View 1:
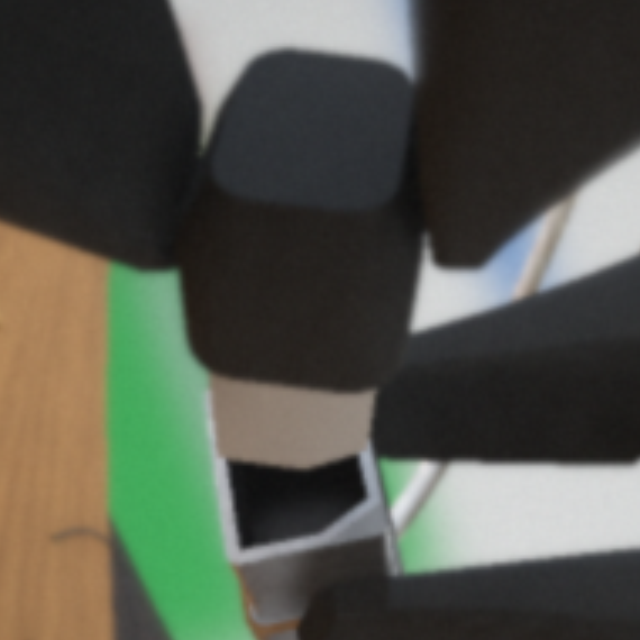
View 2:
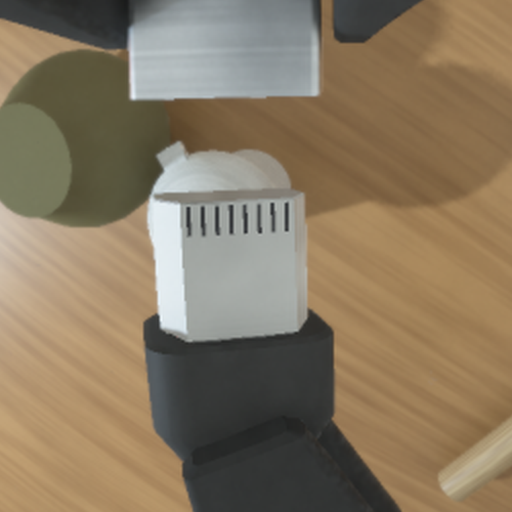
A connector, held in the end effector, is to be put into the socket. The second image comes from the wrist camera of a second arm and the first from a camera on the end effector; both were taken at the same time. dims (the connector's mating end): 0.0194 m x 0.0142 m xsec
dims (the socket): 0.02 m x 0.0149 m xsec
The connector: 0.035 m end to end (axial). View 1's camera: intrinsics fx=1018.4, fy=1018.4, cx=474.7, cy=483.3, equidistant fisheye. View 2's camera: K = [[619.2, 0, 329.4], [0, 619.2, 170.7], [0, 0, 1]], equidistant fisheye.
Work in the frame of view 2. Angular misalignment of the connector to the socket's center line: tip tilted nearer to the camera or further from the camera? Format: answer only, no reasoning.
further
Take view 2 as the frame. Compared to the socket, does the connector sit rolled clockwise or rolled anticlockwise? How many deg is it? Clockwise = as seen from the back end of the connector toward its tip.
17° clockwise
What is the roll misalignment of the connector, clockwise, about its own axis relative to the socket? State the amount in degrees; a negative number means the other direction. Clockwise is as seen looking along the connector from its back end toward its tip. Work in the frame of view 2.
17
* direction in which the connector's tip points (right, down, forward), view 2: [-0.02, -1.00, -0.06]
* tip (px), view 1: [304, 384]
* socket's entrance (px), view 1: [291, 457]
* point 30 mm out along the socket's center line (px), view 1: [247, 290]
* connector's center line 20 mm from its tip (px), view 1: [309, 254]
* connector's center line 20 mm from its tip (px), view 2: [235, 344]
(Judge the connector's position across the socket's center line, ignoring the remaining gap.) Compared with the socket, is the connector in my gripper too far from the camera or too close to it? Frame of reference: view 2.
It's too close to the camera.
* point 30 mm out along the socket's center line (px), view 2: [242, 308]
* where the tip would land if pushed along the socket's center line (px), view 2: [225, 93]
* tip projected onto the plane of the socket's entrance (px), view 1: [318, 447]
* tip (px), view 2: [228, 194]
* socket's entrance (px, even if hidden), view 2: [233, 92]
